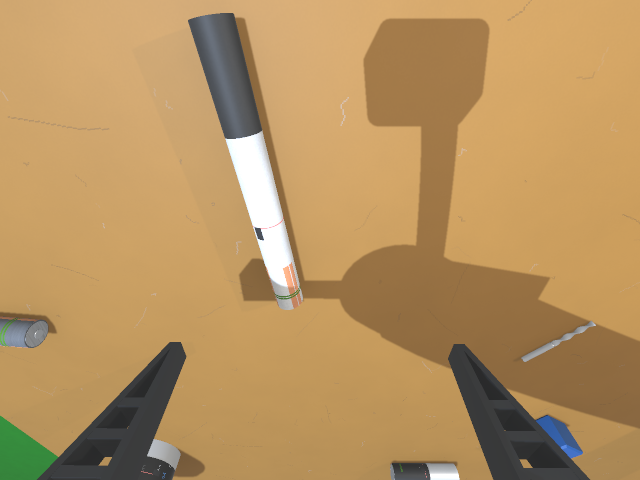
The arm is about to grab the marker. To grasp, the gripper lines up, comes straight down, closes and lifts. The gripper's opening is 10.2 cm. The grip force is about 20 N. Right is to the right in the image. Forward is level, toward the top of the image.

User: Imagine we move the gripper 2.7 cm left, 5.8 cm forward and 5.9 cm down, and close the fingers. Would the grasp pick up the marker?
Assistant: Yes

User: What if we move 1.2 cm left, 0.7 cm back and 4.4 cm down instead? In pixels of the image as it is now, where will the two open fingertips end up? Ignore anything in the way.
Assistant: (197, 284) and (393, 286)
